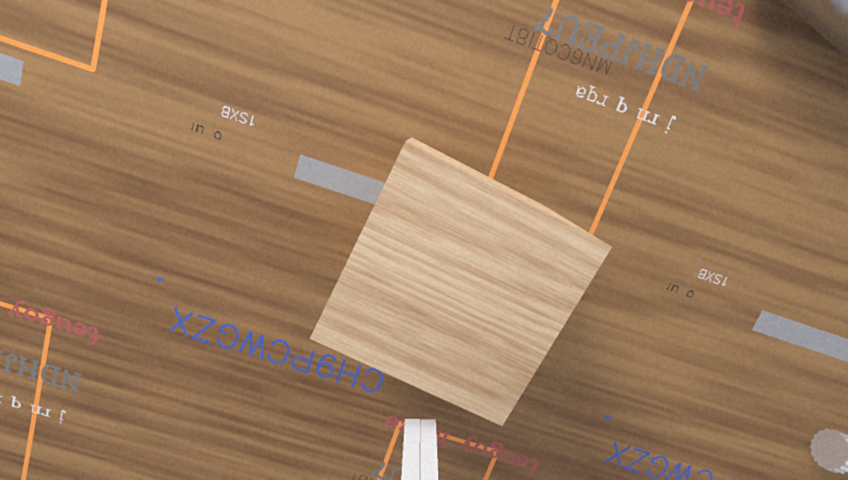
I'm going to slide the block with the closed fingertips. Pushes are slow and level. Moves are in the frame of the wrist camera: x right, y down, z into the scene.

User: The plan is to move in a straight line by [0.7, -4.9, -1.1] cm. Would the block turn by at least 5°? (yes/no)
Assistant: no
